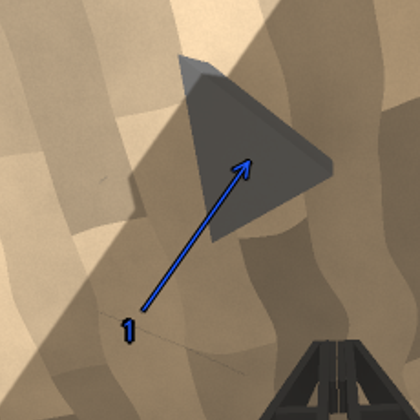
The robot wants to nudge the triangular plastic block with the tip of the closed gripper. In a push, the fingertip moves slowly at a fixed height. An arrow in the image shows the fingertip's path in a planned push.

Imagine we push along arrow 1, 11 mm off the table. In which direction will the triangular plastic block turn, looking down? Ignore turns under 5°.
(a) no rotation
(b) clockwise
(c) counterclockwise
c
